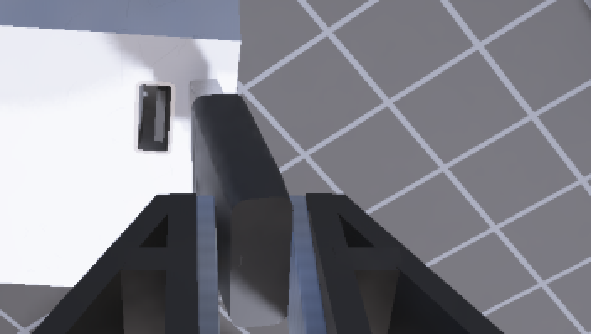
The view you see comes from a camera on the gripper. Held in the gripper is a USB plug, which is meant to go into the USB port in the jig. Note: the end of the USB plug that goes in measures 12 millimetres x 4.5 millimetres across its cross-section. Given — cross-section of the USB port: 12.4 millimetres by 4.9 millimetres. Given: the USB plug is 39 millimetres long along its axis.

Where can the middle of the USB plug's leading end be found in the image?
(203, 114)
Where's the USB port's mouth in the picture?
(154, 118)
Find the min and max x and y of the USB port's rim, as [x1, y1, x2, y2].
[137, 83, 171, 152]
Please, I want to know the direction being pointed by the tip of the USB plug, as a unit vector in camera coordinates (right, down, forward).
[-0.15, -0.37, 0.92]
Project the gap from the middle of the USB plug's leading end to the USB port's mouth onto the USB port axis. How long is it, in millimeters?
2.5 mm
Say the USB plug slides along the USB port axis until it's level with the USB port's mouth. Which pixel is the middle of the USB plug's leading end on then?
(203, 105)
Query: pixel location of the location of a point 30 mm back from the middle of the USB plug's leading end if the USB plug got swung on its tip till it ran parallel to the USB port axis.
(199, 249)
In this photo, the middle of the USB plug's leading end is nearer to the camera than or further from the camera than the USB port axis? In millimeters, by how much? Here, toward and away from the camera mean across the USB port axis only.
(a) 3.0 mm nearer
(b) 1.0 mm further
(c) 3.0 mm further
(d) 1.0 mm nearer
a
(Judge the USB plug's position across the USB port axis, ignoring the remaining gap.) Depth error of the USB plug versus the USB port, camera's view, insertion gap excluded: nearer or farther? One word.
nearer
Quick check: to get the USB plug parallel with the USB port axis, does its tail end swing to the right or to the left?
left
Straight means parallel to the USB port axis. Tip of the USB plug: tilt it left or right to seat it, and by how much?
Right by 10°
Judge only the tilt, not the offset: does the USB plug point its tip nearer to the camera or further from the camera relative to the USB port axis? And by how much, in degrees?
further, 8 degrees
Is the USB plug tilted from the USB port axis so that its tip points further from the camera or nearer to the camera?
further
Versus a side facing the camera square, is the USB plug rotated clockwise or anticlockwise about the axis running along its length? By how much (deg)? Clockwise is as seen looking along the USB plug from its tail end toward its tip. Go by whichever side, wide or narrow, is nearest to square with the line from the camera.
clockwise, 19 degrees
